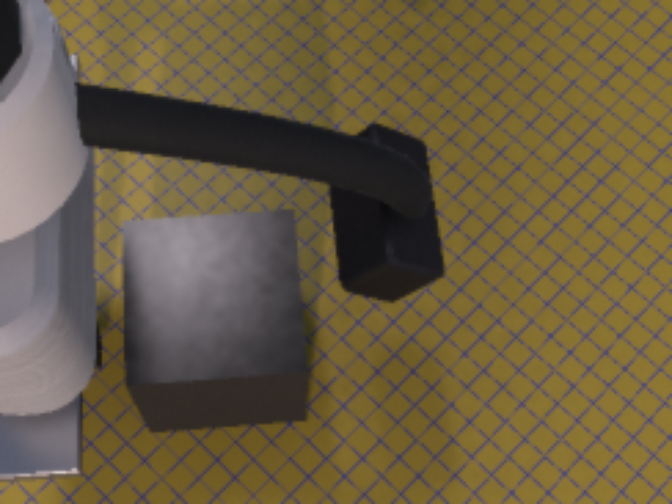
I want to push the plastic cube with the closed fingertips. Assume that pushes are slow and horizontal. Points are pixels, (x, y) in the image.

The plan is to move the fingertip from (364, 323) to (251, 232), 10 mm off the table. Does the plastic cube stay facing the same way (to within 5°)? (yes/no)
no
